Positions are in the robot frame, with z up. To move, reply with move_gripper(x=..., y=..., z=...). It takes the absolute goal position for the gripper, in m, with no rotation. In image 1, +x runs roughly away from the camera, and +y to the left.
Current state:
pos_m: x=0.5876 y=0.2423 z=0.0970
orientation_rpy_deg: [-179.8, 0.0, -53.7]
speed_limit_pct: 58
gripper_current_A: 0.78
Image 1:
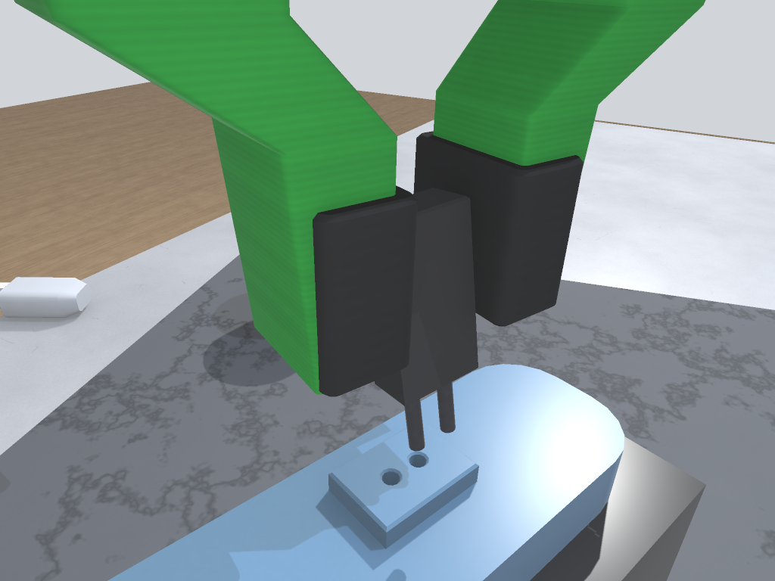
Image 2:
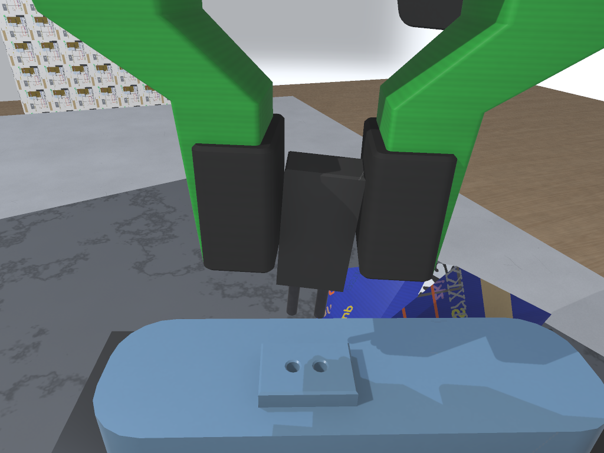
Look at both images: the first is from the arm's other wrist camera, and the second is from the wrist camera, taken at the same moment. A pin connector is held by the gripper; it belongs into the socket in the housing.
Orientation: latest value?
[-179.8, 0.0, -53.7]
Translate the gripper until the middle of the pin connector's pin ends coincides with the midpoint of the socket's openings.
move_gripper(x=0.5907, y=0.2455, z=0.0881)
